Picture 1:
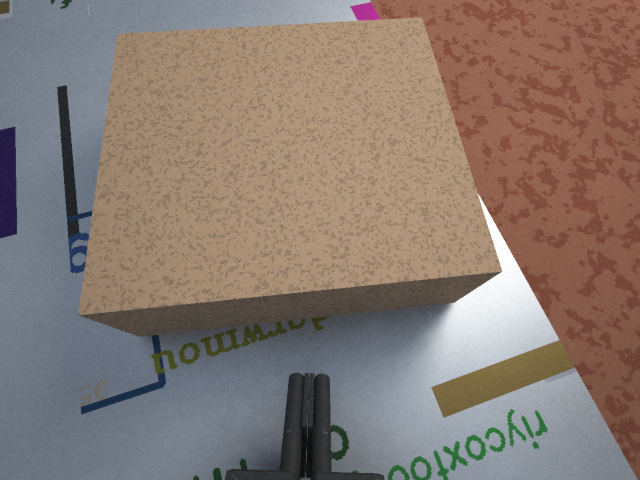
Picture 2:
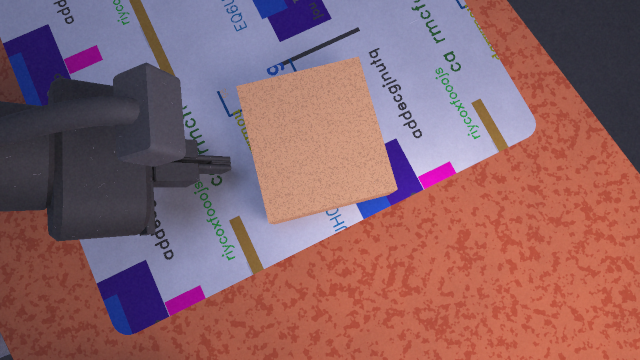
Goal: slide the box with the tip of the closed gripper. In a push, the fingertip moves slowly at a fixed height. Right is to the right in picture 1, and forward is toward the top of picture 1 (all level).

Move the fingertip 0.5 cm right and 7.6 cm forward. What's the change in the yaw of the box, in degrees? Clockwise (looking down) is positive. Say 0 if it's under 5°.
-11

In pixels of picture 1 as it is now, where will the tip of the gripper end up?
[323, 184]

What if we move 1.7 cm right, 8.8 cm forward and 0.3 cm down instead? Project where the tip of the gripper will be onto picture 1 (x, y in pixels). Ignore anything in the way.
[352, 164]

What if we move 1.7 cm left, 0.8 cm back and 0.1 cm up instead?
[249, 427]
